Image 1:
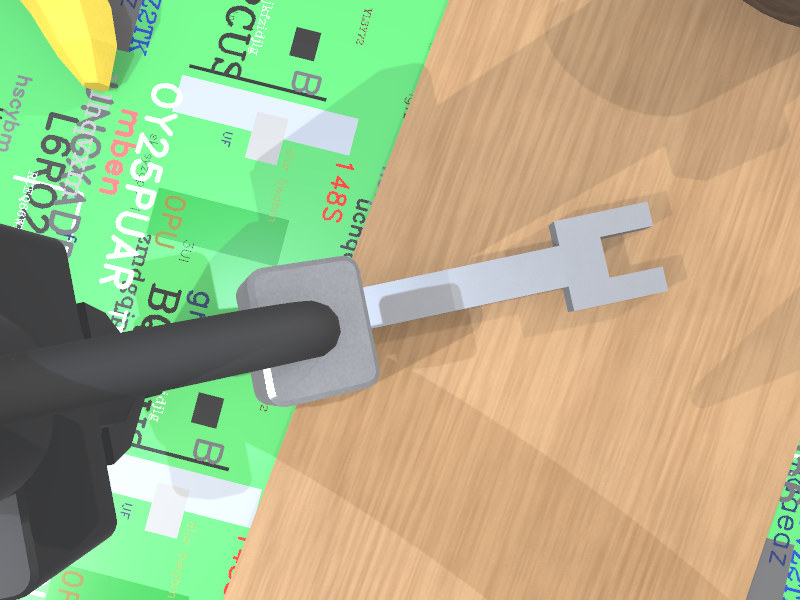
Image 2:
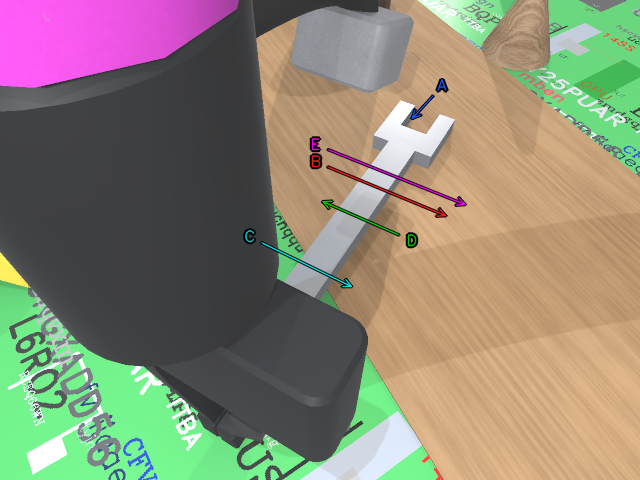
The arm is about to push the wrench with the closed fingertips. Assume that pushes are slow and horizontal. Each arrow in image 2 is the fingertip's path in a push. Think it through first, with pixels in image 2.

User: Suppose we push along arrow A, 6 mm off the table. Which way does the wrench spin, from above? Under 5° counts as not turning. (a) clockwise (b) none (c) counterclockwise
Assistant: Center of mass: (359, 209)
Path: (432, 96) to (412, 118)
Looking along the push, its line passes 16 mm right of the center of mass.
The fingertip meets that side 35° from head-on, so it slides along it, and the force ends up near the center of mass.
Answer: b
